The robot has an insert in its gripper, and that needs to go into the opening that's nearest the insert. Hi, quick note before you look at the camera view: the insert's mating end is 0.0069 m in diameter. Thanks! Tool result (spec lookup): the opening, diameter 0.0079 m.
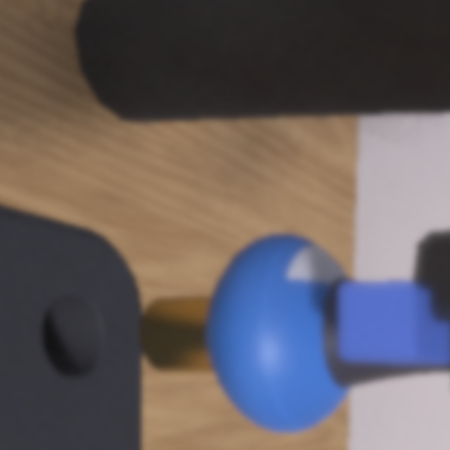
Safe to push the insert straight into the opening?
Yes. It's lined up and straight, so push it straight in.
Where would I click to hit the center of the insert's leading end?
(161,335)
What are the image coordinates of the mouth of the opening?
(74,335)
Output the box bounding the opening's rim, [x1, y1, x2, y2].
[43, 293, 102, 377]
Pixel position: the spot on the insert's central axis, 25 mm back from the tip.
(425,332)
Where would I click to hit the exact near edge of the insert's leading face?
(137,335)
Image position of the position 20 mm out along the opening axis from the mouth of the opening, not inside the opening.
(275,333)
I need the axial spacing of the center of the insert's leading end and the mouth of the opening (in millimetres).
9 mm
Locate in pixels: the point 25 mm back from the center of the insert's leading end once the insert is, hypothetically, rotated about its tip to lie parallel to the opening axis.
(425,332)
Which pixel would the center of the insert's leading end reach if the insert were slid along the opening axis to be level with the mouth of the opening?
(74,335)
